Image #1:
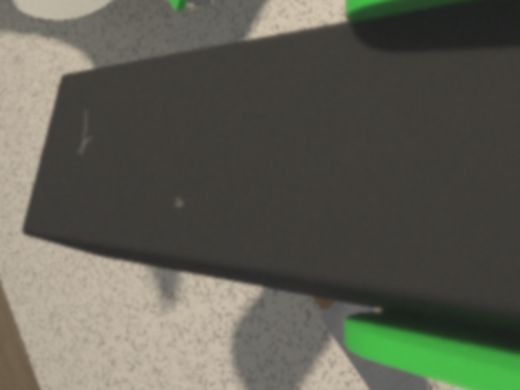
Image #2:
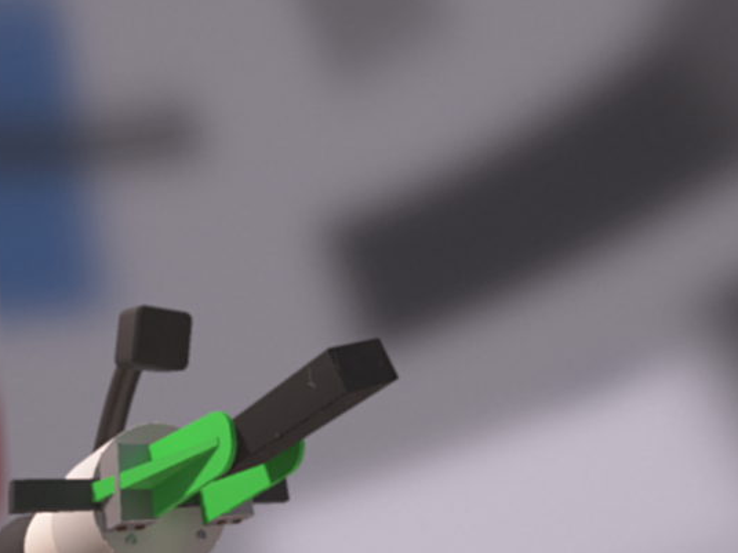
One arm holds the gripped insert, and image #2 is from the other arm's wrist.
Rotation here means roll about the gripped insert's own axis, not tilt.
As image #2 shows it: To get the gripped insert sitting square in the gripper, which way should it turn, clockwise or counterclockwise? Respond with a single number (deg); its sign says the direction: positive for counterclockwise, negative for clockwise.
-16
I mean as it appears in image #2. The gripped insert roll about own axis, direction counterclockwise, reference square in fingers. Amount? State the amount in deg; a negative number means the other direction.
16
